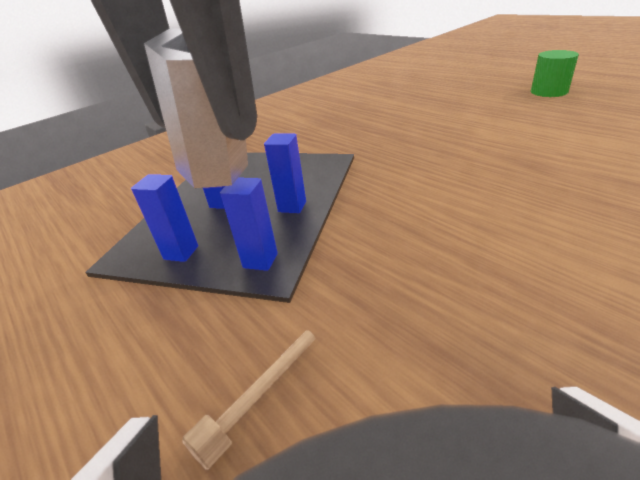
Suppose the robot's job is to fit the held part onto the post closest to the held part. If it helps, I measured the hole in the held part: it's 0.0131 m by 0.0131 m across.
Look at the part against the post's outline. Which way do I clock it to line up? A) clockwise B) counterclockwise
B
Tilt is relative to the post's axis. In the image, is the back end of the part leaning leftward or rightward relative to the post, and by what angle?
Rightward, 6°
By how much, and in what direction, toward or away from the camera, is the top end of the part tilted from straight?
13° toward the camera
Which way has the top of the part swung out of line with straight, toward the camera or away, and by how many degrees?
Toward the camera, 13°
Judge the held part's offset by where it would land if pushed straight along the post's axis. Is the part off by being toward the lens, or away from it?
Away from the lens, 4.9 mm.
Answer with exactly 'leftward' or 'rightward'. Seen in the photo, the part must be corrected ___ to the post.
rightward
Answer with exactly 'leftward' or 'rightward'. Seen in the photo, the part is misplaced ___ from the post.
leftward
